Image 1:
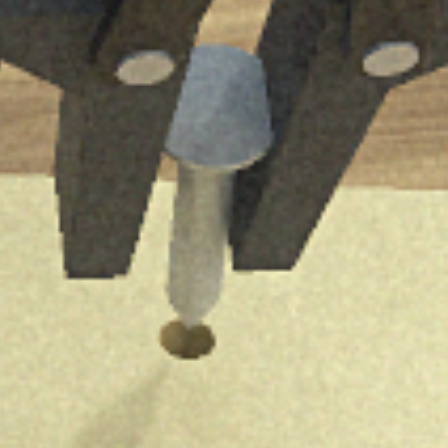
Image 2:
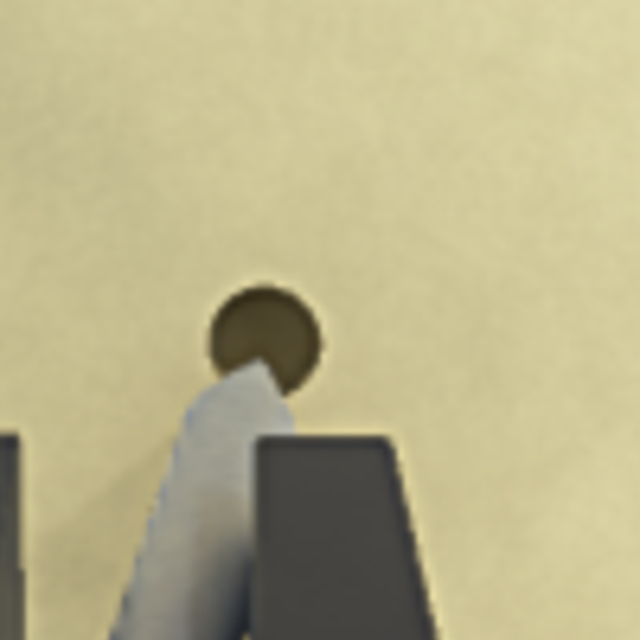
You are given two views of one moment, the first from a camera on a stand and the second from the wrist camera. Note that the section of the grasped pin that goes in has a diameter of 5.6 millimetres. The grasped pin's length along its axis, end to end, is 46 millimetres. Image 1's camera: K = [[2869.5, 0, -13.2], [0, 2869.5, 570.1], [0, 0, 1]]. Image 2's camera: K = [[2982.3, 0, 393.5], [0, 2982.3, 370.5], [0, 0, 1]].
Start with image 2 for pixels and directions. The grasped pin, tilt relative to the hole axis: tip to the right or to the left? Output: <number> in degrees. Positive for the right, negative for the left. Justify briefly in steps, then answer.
Tip at (258, 368)
20 mm back along its center line: (208, 535)
If it were straight, that would be at (256, 389)
The difference has a component of 48.3 px to the left
At about 22.44 px/mm, that's 48.3 / 22.44 = 2.2 mm
Its back end leans asin(2.2 / 20) = 6° that way, so its tip points to the right
So: 6
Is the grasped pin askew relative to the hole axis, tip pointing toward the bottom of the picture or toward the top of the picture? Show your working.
Tip at (258, 368)
20 mm back along its center line: (208, 535)
If it were straight, that would be at (256, 389)
The difference has a component of 148.1 px toward the bottom of the picture
At about 22.35 px/mm, that's 148.1 / 22.35 = 6.6 mm
Its back end leans asin(6.6 / 20) = 19° that way, so its tip points toward the top of the picture
So: up
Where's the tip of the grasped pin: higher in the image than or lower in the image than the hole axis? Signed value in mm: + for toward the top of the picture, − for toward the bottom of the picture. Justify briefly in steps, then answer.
Tip at (258, 368), hole at (264, 342)
Gap along the axis ≈ 3.2 mm
Pushed straight in, it lands at (258, 365)
Its miss has a component of 22.7 px toward the bottom of the picture
Scale that way ≈ 19.17 px/mm
Offset = 22.7 / 19.17 = 1.2 mm
So: -1.2
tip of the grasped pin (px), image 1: (189, 325)
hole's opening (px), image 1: (187, 338)
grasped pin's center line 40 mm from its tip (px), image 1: (211, 137)
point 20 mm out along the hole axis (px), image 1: (207, 196)
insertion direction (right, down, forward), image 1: [-0.05, 0.64, 0.76]
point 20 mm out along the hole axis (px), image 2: (264, 359)
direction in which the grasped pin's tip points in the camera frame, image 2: [0.07, -0.38, 0.92]
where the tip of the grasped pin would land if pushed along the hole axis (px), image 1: (185, 347)
